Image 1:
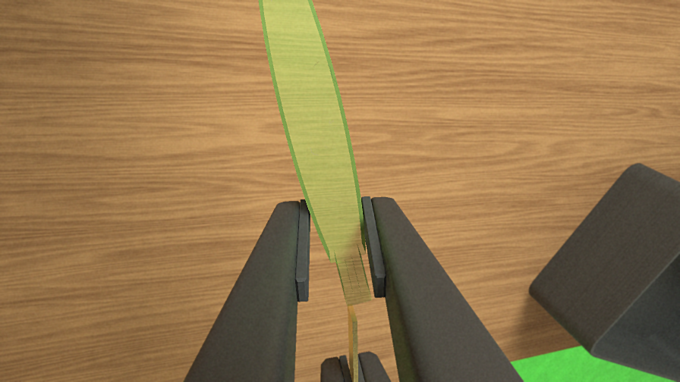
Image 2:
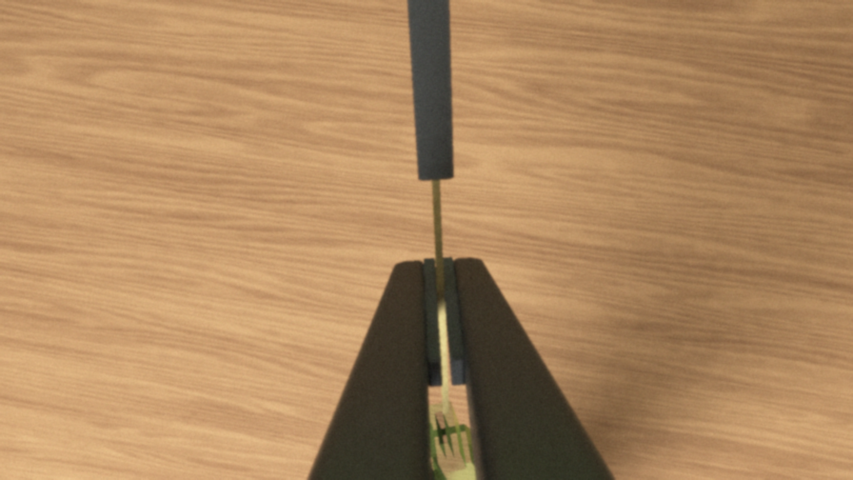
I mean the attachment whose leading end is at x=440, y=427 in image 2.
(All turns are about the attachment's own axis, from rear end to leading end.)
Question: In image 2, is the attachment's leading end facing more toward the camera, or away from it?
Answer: toward

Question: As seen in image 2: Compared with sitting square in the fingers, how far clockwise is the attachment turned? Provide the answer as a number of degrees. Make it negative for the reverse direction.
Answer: 2

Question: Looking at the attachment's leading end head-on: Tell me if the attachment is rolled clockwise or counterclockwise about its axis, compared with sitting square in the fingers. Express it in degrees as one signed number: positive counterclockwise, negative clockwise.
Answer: -2
